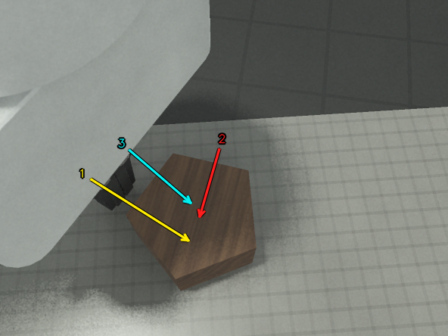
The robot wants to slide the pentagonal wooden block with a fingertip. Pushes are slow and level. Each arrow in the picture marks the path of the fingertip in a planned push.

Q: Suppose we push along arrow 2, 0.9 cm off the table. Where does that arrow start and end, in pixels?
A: From [219, 149] to [199, 216]

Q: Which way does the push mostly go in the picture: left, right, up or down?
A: down

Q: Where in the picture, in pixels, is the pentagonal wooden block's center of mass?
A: [197, 220]

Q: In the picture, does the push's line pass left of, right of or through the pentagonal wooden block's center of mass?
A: Through it

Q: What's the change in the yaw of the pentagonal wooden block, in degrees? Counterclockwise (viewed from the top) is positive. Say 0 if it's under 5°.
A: 0
